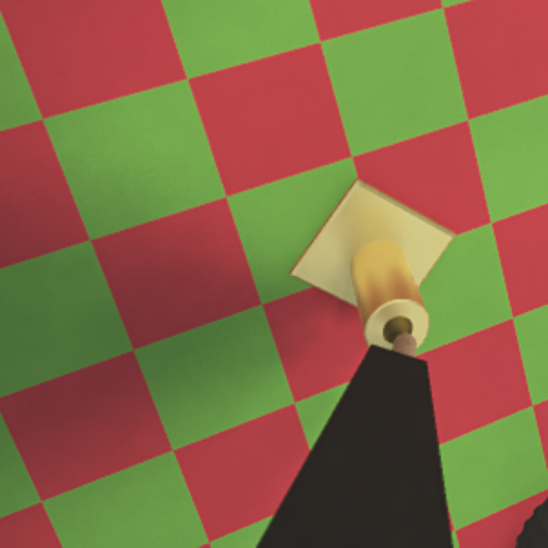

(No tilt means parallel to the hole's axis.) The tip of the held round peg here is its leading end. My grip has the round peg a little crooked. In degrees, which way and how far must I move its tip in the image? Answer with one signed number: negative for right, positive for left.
13°
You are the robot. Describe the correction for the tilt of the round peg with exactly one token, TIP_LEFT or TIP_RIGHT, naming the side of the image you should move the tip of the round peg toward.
TIP_LEFT
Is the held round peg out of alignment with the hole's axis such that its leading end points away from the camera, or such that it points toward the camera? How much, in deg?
Can't tell exactly from this view: probably between 12° away and 40° away. A closer look or another angle would help.
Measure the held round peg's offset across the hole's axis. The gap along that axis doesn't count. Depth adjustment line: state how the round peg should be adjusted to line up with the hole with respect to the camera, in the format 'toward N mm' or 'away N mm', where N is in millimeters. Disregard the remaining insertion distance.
toward 2 mm
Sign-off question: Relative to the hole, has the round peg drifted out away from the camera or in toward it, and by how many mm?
Out away from the camera, 2 mm
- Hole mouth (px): (397, 330)
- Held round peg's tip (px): (405, 344)
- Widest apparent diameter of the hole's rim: 32 px
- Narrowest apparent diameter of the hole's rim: 26 px
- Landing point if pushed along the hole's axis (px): (403, 336)
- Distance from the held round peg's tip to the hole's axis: 2 mm
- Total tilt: 20°
